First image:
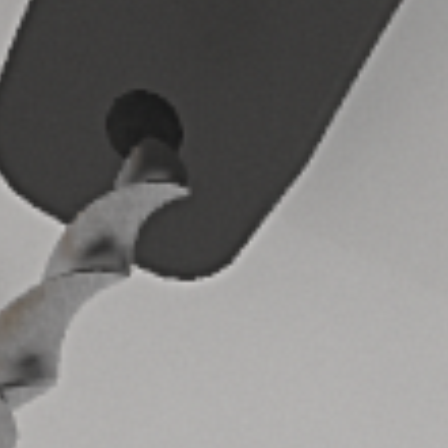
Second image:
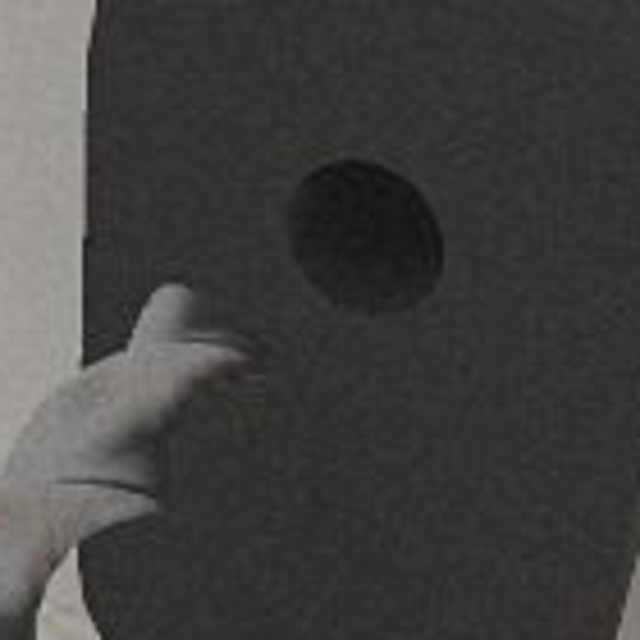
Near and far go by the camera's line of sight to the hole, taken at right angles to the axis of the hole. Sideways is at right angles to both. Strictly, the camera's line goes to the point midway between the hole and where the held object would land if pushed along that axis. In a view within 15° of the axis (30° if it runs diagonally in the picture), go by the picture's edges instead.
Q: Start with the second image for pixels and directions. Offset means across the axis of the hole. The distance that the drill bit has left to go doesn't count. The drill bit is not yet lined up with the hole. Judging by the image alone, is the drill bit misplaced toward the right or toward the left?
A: Toward the left
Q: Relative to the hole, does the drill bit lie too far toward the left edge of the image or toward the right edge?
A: It lies too far toward the left edge.
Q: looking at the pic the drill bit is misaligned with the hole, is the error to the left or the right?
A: to the left
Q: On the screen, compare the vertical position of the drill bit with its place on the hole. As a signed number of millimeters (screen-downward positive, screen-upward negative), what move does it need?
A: -2.5 mm
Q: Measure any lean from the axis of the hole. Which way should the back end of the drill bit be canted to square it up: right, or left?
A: It should be canted right.
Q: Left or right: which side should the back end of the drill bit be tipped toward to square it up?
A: Right
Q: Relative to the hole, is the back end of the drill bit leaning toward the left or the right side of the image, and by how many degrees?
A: Toward the left side, 4 degrees
